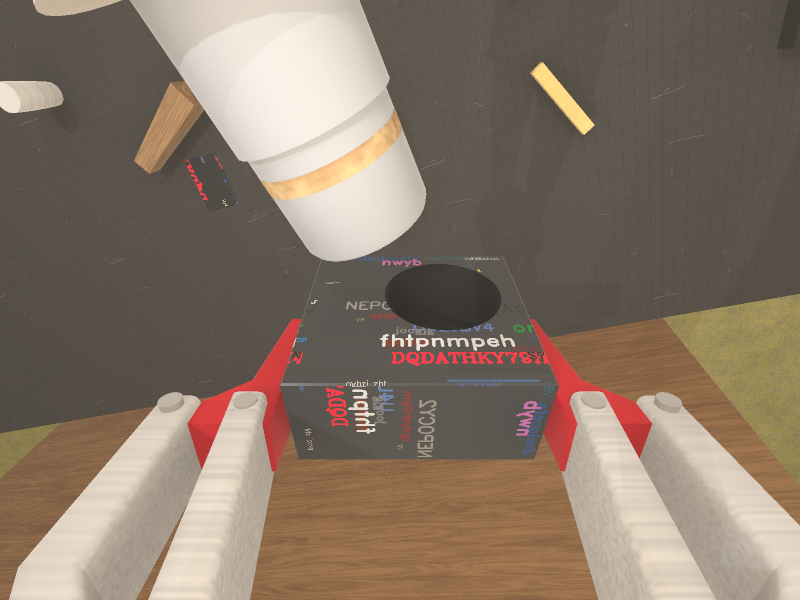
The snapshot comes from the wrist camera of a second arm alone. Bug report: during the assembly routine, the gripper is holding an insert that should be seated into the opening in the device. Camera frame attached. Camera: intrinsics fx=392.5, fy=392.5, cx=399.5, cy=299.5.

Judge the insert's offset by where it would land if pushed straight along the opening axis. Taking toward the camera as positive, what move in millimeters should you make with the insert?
-11 mm
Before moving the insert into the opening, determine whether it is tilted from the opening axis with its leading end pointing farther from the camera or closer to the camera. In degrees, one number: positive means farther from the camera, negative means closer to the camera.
+7
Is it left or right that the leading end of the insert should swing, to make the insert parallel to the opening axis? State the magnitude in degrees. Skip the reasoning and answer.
22° left
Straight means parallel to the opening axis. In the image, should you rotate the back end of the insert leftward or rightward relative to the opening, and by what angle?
Rightward, 22°
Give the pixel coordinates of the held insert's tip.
[366, 219]
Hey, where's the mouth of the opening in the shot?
[442, 293]
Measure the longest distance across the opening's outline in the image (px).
116
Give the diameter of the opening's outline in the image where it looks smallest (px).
66
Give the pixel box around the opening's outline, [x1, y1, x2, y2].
[385, 264, 501, 330]
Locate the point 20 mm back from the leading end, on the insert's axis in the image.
[317, 126]
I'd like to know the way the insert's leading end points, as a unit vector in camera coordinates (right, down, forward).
[0.38, 0.68, 0.62]
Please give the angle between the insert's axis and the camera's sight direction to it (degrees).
64
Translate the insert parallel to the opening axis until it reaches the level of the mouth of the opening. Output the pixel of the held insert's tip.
[372, 317]
